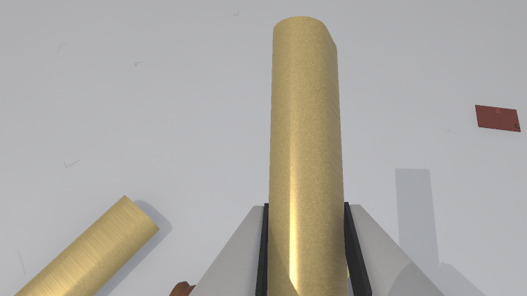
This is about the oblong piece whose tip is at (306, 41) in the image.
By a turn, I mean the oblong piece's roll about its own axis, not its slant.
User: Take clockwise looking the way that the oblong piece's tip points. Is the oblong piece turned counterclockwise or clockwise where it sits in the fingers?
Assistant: Counterclockwise
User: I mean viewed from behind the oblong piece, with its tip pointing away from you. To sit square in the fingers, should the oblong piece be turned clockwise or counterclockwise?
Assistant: Clockwise
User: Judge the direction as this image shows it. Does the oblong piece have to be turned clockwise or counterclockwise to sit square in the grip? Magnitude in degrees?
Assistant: Clockwise, 20°
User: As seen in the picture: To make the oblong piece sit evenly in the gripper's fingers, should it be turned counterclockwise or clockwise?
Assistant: Clockwise
